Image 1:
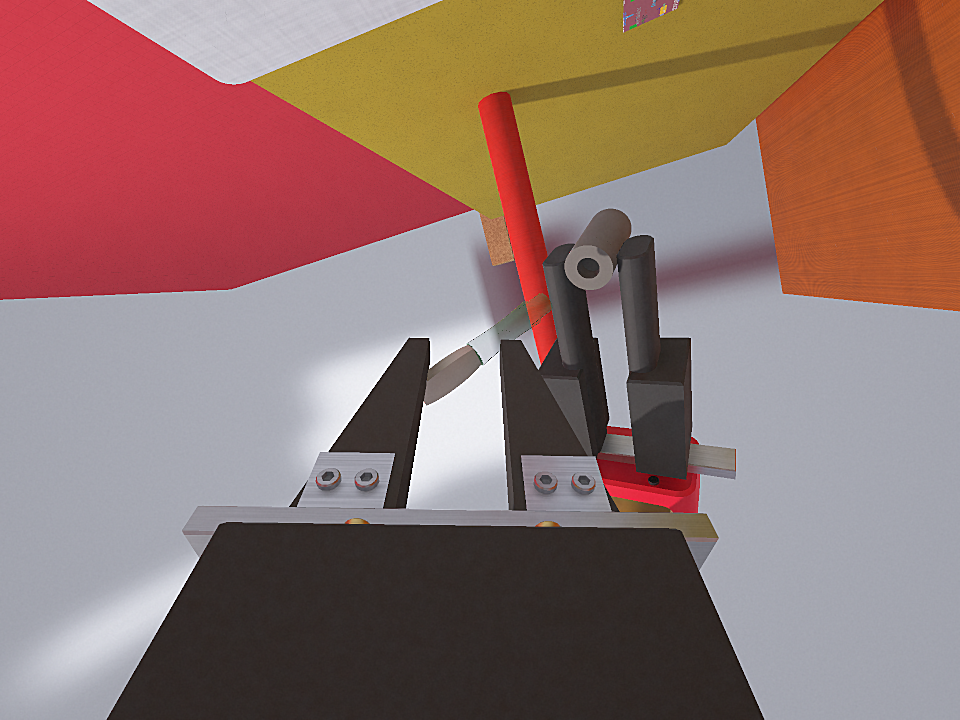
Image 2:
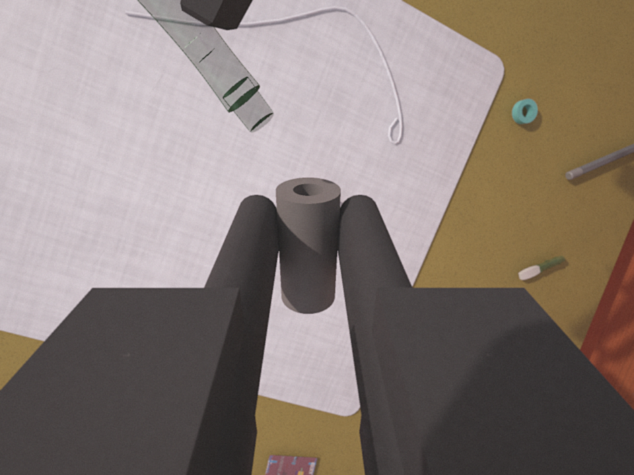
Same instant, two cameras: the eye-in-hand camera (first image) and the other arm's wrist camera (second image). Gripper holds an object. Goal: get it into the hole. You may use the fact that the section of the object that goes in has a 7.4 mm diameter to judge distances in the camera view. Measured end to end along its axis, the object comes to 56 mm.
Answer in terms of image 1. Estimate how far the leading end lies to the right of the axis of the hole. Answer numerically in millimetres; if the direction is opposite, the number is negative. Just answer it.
-7.0

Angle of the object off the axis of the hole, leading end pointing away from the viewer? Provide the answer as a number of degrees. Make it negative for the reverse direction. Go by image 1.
-28

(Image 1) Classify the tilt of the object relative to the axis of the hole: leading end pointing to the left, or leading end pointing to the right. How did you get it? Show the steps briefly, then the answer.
Leading end at [545, 301]
50 mm back along its center line: [433, 385]
If it were straight, that would be at [488, 392]
The difference has a component of 57.3 px to the left
At about 3.28 px/mm, that's 57.3 / 3.28 = 17.5 mm
Its back end leans asin(17.5 / 50) = 20° that way, so its leading end points to the right
Final answer: right

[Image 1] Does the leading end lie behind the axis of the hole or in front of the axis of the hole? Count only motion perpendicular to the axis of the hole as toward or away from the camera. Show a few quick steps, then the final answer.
Image 1: leading end at [545, 301], hole at [588, 268]
Image 2: leading end at [262, 122], hole at [308, 189]
Let g be the gap along the axis, d the offset away from image 1's camera, and s the offset to the right in image 1
s ≈ -7.0 mm
In image 1 it looks 16.6 mm out along the axis: 0.48 g + 0.87 d + 0.04 s = 16.6
In image 2 it looks 15.8 mm out along the axis: 0.92 g - 0.32 d - 0.24 s = 15.8
Solving: g = 18.5 mm, d = 9.2 mm
Final answer: behind
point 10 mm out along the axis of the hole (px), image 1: [581, 280]
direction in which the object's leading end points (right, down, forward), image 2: [0.55, 0.62, 0.56]
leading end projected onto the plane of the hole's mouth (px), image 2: [266, 193]
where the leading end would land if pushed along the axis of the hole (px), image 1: [561, 277]

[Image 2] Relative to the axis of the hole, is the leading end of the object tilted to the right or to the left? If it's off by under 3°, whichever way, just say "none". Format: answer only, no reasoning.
right
